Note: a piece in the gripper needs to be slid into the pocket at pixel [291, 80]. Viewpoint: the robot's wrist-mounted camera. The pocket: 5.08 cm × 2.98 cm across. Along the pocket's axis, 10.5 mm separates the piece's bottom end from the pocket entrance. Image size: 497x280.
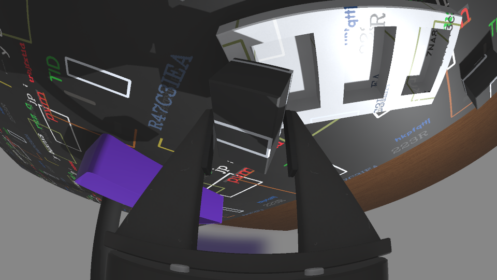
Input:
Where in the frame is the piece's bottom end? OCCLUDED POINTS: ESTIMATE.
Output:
[259, 105]

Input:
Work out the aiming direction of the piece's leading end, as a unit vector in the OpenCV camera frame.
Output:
[0.39, -0.70, 0.60]

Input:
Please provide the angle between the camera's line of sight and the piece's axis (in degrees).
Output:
41

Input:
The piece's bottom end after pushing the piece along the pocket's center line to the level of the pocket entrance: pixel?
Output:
[259, 91]

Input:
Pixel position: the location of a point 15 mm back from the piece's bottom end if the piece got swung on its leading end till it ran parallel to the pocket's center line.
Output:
[260, 128]

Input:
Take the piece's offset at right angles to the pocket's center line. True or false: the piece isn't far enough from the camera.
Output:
False

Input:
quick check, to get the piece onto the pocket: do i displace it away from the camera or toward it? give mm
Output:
toward the camera, 5 mm

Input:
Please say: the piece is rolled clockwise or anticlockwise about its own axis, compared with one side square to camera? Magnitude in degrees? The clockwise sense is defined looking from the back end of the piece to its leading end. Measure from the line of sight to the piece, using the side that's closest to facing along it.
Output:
21° anticlockwise

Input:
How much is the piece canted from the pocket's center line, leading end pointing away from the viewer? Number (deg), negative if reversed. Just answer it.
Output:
+12

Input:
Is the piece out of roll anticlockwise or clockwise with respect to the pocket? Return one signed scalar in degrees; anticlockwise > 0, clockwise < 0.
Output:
-19

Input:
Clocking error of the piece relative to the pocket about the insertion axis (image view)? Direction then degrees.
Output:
CW 19 deg

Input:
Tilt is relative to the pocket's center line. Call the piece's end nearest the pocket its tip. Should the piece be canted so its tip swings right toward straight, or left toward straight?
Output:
Left

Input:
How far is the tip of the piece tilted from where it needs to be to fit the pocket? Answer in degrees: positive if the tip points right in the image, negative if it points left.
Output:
+20°
